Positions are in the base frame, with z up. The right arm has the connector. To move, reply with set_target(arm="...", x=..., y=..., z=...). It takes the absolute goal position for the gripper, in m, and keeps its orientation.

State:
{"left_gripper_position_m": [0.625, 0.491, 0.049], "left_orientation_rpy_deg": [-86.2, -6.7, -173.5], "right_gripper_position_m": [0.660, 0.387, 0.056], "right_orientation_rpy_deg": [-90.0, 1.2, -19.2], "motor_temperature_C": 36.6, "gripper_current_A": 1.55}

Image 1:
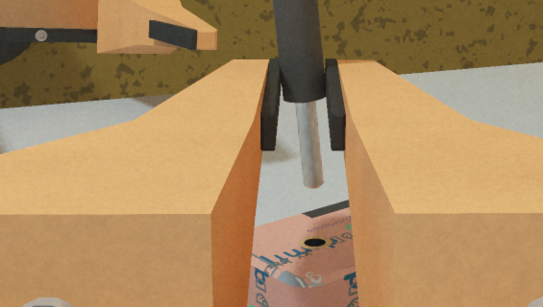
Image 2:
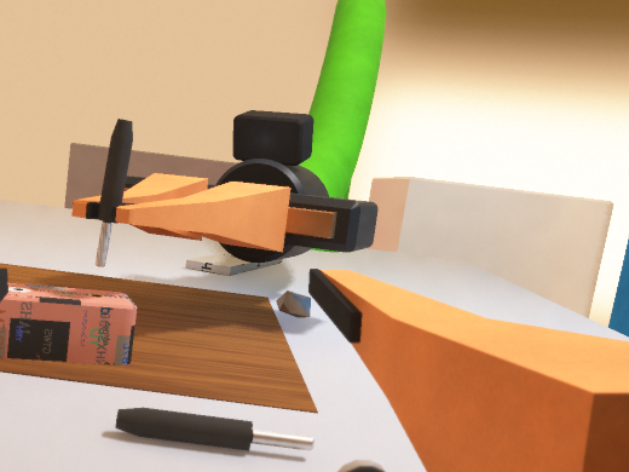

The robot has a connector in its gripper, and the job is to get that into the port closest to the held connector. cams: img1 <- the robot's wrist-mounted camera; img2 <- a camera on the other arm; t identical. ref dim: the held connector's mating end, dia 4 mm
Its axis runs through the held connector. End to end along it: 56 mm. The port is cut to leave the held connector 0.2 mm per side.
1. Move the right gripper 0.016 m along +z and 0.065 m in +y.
set_target(arm="right", x=0.660, y=0.452, z=0.072)
